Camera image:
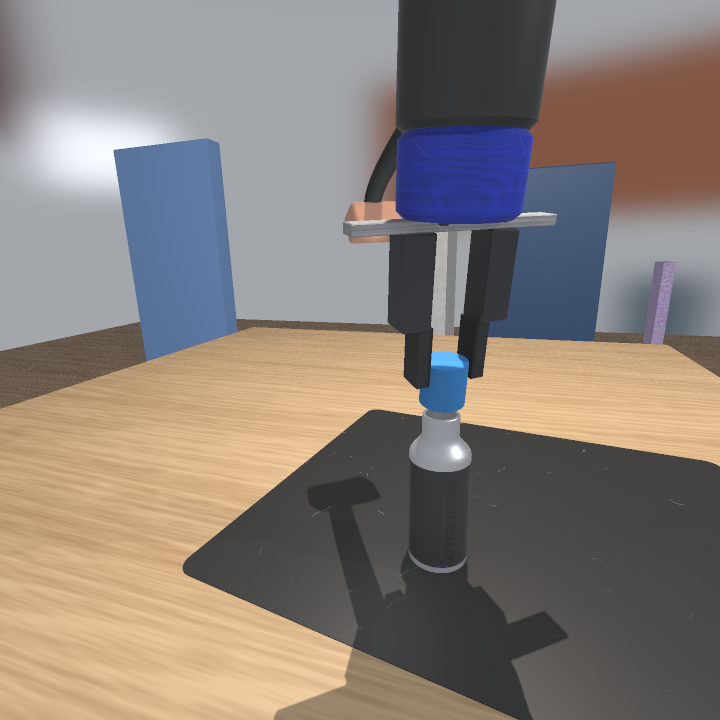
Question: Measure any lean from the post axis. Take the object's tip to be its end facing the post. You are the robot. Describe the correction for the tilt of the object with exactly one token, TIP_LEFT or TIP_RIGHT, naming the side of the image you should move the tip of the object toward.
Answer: TIP_RIGHT

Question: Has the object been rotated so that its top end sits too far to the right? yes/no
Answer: yes

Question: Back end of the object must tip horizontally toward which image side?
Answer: Left

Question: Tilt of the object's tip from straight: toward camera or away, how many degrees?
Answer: Away, 9°

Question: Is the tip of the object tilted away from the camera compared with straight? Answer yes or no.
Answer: yes
